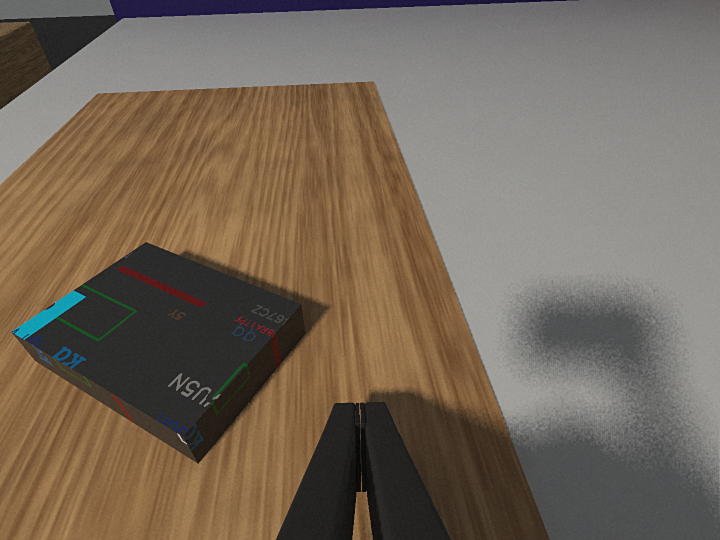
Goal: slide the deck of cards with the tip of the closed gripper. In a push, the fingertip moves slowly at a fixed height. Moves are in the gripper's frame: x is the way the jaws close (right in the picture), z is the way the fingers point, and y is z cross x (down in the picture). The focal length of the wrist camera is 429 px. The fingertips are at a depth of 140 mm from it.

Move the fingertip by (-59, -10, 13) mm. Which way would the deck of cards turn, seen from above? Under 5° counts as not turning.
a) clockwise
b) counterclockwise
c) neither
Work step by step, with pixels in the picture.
The push goes from (360, 433) to (194, 394).
In the picture, it goes mostly left.
The center of mass is at (167, 332). Projected to the push's height, it's at (164, 326).
The push's line passes below the center of mass.
Pushing left, below the center of mass, turns it clockwise.
Answer: a
